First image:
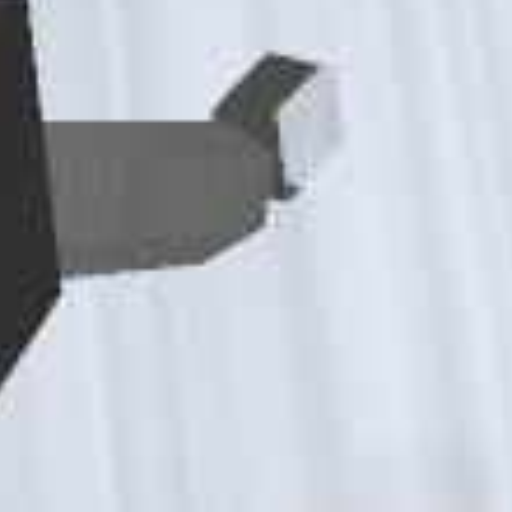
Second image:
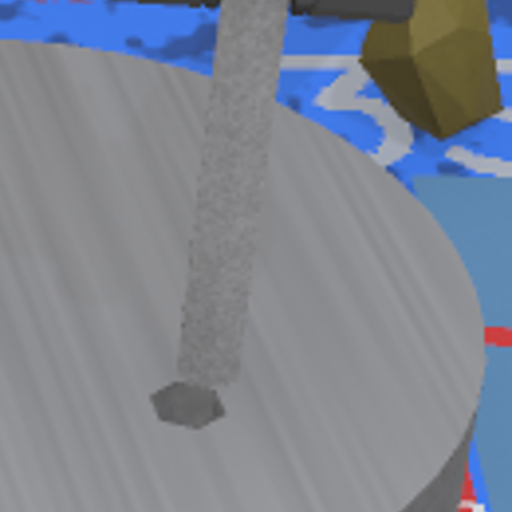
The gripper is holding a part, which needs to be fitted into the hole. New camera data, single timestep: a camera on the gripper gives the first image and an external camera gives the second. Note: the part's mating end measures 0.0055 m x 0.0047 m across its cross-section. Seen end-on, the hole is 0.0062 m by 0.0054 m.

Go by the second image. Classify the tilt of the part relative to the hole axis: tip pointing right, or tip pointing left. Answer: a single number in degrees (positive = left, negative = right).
0
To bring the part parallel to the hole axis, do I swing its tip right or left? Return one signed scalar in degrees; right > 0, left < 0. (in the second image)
0
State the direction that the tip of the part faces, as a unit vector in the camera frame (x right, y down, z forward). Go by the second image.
[0.04, 0.81, 0.58]
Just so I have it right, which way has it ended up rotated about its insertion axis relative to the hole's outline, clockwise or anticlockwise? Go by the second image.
Clockwise
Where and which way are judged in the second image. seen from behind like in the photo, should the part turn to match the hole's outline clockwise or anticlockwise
anticlockwise
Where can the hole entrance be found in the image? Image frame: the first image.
(277, 126)
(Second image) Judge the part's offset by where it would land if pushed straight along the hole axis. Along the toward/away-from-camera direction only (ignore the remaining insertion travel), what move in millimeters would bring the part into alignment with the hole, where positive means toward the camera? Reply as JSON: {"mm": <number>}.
{"mm": 2.5}
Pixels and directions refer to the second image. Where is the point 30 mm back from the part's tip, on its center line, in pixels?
(247, 54)
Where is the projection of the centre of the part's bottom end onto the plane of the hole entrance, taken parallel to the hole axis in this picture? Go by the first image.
(237, 190)
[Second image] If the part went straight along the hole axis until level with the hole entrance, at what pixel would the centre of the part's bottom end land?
(205, 387)
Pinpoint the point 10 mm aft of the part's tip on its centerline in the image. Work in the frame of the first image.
(99, 198)
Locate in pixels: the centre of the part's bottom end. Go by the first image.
(218, 191)
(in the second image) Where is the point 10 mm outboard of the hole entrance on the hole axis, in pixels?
(198, 305)
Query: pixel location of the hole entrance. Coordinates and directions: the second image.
(187, 405)
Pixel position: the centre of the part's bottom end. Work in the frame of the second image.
(207, 369)
